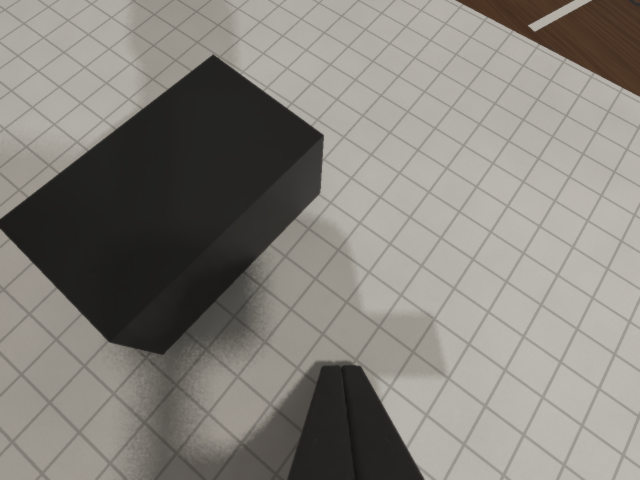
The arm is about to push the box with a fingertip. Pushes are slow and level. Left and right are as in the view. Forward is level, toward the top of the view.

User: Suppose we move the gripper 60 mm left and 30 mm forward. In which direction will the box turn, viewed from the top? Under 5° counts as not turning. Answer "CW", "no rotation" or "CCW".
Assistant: CW
